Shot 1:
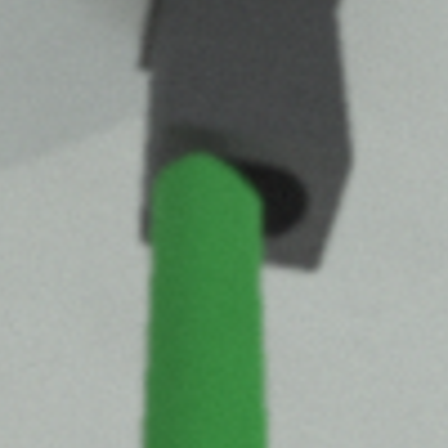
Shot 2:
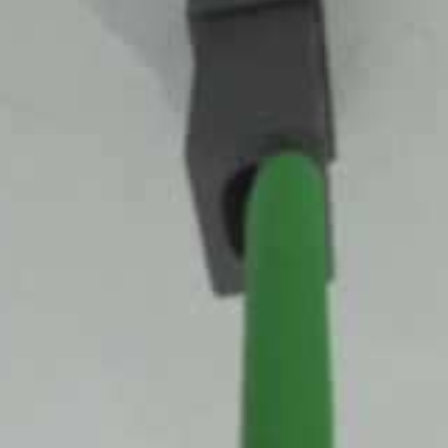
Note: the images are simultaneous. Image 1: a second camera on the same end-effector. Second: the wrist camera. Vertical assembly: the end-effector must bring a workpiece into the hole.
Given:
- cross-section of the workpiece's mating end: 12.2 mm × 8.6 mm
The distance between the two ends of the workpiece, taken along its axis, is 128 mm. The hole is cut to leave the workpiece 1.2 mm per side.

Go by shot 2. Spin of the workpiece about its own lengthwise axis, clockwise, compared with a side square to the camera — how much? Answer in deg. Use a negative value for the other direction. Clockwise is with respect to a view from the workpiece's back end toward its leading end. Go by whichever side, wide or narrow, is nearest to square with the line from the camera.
19

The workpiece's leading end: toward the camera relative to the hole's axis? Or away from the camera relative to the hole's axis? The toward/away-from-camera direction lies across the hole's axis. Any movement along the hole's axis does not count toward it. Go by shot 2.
Toward

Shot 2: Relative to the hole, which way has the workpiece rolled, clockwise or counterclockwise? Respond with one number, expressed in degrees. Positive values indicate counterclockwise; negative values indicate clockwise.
-26

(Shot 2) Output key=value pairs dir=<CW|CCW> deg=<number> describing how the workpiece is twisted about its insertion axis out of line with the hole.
dir=CW deg=26

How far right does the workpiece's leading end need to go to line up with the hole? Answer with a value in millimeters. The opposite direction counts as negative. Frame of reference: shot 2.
-3
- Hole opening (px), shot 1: (244, 199)
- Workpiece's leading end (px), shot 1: (206, 178)
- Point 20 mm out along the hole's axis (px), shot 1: (246, 320)
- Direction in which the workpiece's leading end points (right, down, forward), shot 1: [-0.01, -0.58, 0.81]
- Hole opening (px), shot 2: (262, 218)
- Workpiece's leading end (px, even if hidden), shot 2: (284, 184)
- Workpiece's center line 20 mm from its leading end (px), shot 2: (285, 270)
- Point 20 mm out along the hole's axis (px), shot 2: (261, 302)
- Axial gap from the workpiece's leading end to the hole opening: 2 mm
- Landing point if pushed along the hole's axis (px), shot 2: (284, 176)
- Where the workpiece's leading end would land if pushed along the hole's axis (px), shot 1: (206, 167)
